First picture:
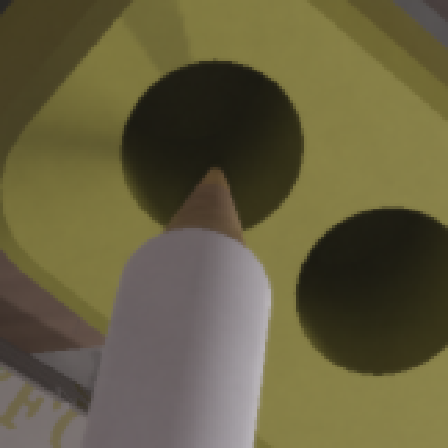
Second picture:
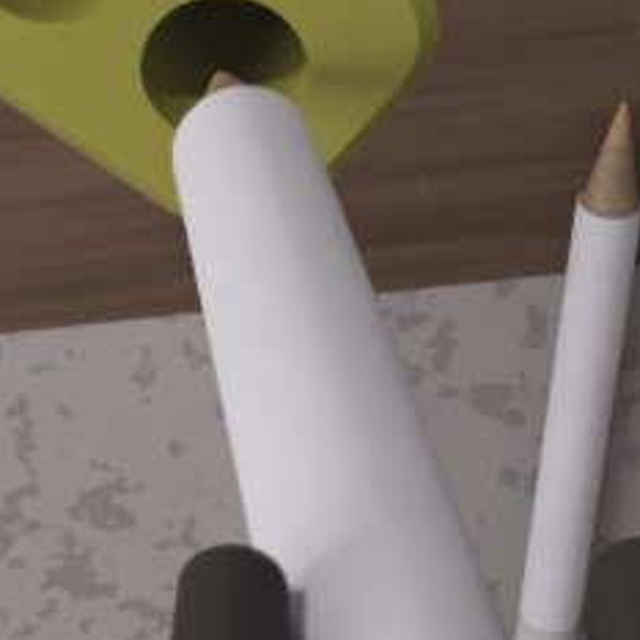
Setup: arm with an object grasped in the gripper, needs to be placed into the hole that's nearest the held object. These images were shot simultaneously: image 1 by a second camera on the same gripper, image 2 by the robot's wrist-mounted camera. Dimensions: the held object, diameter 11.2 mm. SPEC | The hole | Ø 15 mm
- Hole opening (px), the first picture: (212,151)
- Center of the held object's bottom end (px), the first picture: (216,174)
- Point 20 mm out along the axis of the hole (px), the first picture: (237,234)
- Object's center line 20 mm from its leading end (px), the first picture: (193,300)
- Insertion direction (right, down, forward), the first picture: [-0.01, -0.44, 0.90]
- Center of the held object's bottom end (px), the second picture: (221,77)
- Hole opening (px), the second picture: (224,71)
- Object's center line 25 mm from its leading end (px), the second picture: (250,177)
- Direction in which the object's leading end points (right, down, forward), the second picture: [-0.18, -0.28, 0.94]
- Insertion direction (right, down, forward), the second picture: [-0.01, -0.44, 0.90]
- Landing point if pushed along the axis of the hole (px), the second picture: (223,61)
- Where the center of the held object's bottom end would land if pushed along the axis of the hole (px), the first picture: (212,162)

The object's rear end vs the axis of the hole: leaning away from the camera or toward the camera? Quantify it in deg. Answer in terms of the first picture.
Away, 6 deg

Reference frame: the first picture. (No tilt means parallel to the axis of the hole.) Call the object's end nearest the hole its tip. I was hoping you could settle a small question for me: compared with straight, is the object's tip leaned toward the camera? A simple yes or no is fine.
Yes

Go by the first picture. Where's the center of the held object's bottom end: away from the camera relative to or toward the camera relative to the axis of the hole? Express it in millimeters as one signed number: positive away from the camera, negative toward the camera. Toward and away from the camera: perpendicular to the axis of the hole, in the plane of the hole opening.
0.9

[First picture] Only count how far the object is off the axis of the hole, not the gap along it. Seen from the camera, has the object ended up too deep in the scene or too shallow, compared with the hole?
Too deep

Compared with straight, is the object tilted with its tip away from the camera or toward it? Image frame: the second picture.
It's tilted with its tip away from the camera.

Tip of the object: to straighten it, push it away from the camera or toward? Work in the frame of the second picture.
Toward
